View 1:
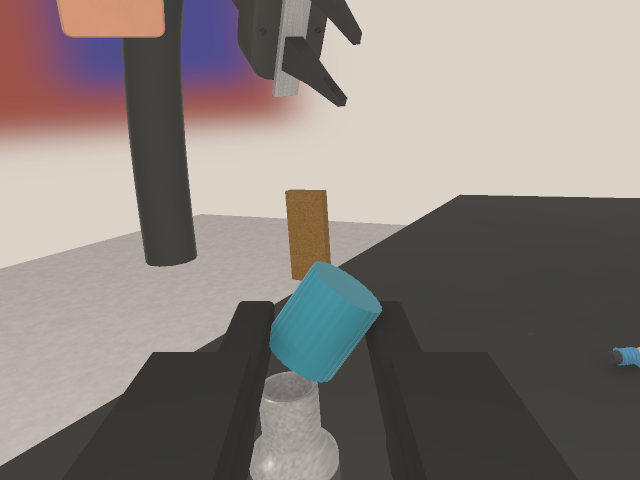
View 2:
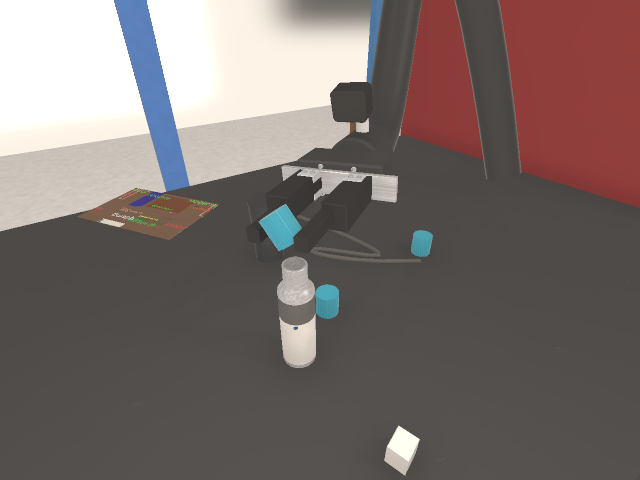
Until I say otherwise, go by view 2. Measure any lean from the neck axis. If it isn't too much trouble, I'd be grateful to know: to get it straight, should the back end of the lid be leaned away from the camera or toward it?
Toward
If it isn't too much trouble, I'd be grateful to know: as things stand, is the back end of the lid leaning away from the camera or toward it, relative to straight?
Away
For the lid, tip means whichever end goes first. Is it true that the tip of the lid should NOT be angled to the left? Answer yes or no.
no
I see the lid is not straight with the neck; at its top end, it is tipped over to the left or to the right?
It is tipped to the left.
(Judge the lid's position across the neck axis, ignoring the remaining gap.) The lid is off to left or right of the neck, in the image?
Left
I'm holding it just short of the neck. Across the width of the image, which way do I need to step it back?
To the right.
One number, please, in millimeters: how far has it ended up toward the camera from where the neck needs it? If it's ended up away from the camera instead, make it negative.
-8 mm
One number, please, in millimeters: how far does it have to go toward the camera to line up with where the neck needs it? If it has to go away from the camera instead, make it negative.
+8 mm
